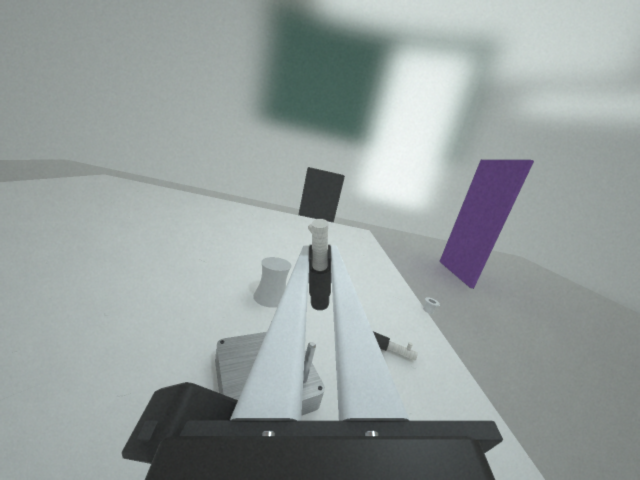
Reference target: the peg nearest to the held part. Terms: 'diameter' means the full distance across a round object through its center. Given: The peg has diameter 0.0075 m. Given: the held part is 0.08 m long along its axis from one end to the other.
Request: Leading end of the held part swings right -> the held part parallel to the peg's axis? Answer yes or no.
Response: No
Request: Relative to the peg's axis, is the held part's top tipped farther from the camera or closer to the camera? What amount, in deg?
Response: 20 degrees closer
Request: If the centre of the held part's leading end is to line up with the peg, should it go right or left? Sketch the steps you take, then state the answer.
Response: Leading end at [319, 303], peg at [312, 343]
Gap along the axis ≈ 41.7 mm
Pushed straight on, it lands at [310, 342]
Its miss has a component of 2.6 px left
Scale that way ≈ 1.13 px/mm
Offset = 2.6 / 1.13 = 2.3 mm
So: Right
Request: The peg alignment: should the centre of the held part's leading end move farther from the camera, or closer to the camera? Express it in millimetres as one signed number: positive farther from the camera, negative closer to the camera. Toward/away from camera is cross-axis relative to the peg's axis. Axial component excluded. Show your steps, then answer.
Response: Leading end at [319, 303], peg at [312, 343]
Gap along the axis ≈ 41.7 mm
Pushed straight on, it lands at [310, 342]
Its miss has a component of 0.4 px farther from the camera
Scale that way ≈ 0.8 px/mm
Offset = 0.4 / 0.8 = 0.5 mm
So: -0.5
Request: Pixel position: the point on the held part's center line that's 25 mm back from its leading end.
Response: [319, 282]
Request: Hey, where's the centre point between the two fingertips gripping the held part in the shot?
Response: [319, 249]
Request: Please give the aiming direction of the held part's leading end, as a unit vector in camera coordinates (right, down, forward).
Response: [0.00, 0.80, 0.60]
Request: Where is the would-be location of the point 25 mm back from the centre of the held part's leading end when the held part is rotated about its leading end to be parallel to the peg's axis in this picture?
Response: [326, 277]
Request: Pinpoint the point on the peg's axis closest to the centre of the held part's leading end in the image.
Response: [322, 304]
